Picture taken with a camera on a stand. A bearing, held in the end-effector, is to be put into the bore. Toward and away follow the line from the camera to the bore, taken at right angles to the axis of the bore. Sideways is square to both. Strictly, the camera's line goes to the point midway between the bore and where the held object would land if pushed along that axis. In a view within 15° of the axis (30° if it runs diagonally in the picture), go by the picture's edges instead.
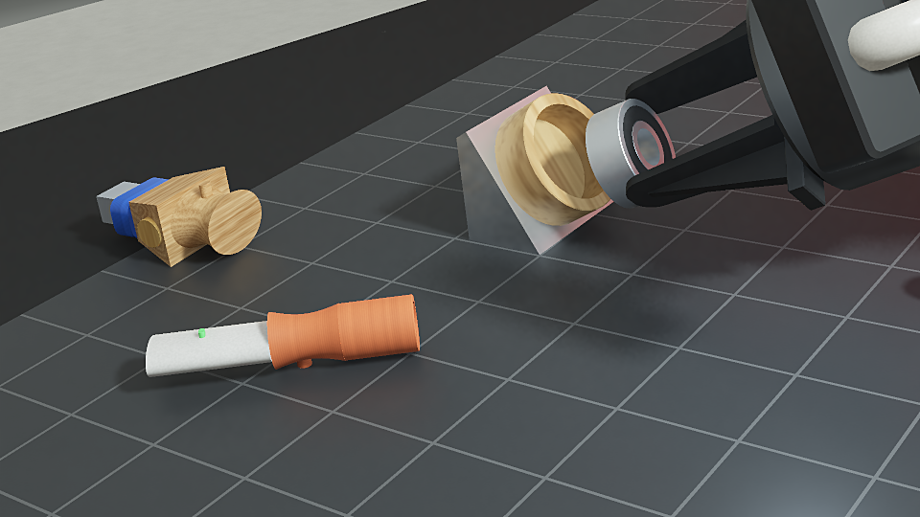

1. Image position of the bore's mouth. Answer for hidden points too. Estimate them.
(572,151)

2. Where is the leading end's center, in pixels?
(616,160)

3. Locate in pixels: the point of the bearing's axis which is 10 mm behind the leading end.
(638,151)

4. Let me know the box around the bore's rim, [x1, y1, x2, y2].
[533, 104, 609, 198]

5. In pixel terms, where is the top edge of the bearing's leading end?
(595,113)

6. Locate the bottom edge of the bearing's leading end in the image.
(636,206)

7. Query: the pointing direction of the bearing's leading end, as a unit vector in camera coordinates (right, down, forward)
[-0.75, 0.29, 0.60]

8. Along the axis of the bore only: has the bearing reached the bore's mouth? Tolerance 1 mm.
no

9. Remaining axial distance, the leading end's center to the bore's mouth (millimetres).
15.4 mm

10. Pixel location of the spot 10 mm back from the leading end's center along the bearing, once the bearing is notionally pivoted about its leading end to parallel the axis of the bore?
(635,149)

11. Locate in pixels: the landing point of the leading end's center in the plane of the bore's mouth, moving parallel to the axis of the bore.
(587,175)

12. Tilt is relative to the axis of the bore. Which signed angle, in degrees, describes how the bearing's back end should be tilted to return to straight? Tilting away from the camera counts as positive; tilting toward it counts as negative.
-9.7°

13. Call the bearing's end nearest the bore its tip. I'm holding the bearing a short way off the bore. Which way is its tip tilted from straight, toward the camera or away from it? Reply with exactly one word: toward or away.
toward

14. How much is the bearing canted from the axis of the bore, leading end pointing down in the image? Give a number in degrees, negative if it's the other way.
-5.6

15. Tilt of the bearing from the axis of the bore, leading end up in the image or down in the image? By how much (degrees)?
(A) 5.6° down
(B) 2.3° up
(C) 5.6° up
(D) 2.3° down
C

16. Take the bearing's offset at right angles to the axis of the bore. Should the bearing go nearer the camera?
Yes

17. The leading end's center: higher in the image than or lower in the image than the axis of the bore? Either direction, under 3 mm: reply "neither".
lower

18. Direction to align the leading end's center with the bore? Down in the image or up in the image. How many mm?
10.8 mm up
